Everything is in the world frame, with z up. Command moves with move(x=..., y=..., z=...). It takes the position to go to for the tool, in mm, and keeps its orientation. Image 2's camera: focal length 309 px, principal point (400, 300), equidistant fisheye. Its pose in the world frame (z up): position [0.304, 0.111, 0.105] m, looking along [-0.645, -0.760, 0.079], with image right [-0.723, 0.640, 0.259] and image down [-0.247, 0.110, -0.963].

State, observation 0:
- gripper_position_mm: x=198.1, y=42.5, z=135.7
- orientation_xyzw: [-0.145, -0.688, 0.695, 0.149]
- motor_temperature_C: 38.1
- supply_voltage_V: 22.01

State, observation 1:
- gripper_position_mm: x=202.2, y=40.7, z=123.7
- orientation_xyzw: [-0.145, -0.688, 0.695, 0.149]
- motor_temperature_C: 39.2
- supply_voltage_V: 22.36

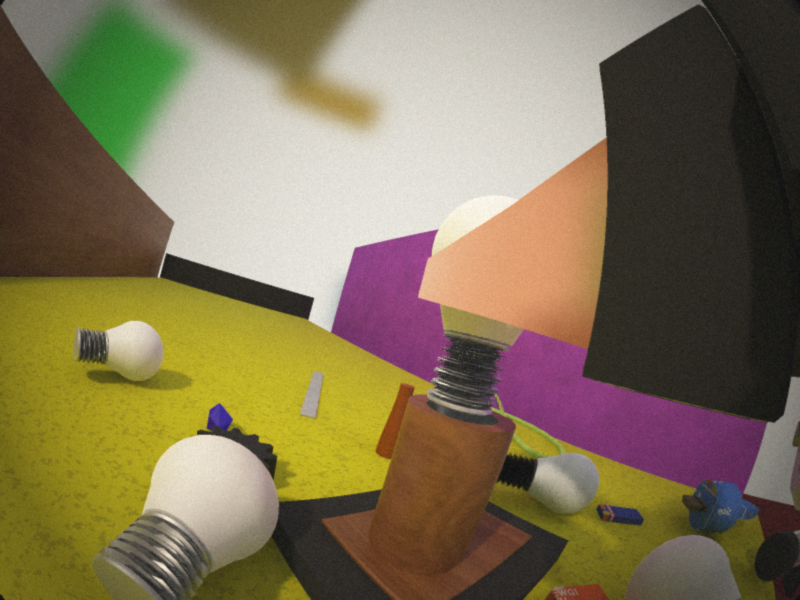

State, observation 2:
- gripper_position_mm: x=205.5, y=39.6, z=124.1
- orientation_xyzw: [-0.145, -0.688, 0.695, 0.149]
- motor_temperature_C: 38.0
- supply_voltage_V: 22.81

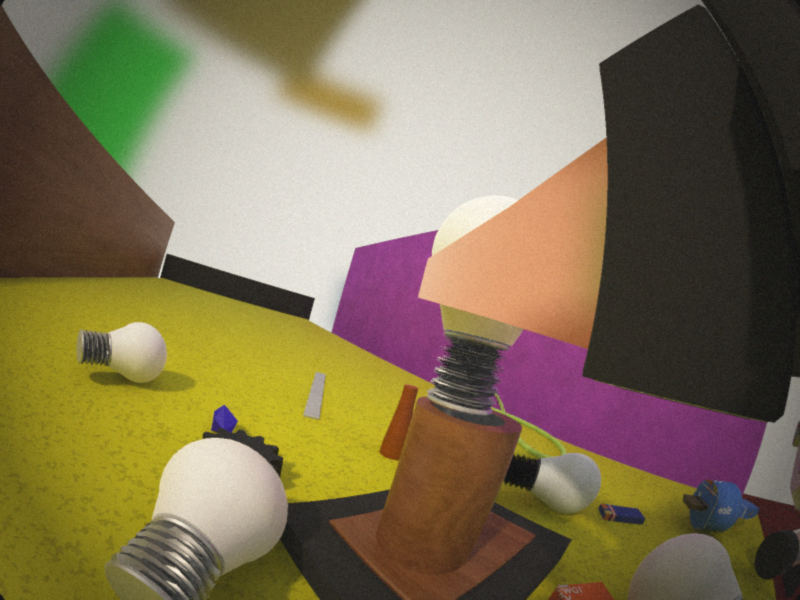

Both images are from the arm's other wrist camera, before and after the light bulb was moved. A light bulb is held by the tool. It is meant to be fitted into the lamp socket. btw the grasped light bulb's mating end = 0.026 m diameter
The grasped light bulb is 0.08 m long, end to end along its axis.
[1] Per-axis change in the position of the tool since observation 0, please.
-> x=7.4, y=-2.9, z=-11.6
